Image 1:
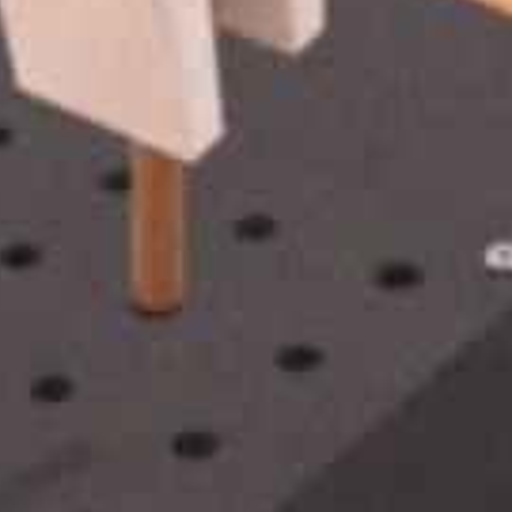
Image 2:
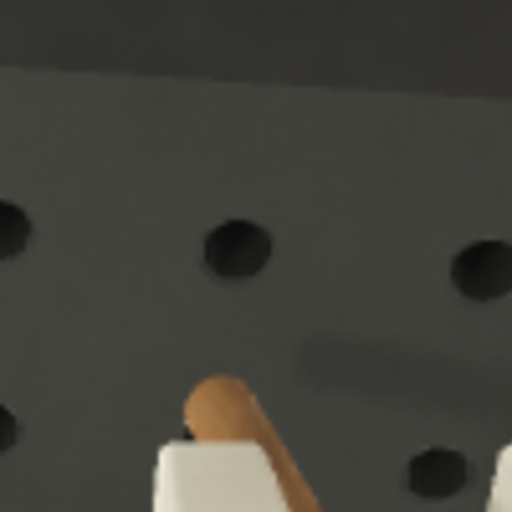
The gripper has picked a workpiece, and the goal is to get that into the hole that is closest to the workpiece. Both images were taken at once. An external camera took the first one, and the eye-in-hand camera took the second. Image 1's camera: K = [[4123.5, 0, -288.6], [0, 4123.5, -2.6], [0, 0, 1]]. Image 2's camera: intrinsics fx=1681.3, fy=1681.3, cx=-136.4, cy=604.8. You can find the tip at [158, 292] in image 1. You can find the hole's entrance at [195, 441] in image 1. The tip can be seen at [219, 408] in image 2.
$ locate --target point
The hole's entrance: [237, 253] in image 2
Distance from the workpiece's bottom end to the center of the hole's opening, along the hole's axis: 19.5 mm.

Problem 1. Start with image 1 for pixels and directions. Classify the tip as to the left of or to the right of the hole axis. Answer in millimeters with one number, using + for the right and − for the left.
-3

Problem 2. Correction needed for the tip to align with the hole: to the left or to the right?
right

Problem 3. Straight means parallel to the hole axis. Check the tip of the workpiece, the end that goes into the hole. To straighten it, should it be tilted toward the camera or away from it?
Toward the camera

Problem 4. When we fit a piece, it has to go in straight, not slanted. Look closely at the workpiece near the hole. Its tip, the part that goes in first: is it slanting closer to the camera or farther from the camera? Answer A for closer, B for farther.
B

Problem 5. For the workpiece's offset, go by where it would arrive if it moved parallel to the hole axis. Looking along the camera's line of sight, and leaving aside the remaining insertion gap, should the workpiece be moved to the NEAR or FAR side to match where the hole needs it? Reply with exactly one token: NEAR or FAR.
NEAR

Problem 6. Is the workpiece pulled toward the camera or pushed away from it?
pushed

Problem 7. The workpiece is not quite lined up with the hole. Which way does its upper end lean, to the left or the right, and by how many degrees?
To the right, 2°

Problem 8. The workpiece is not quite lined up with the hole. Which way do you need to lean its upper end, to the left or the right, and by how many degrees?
To the left, 2°
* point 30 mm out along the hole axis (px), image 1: [182, 227]
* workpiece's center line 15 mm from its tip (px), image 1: [157, 206]
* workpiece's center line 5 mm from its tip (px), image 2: [231, 430]
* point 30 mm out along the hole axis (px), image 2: [223, 432]
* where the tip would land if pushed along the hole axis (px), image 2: [228, 296]
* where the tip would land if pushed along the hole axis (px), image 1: [166, 429]
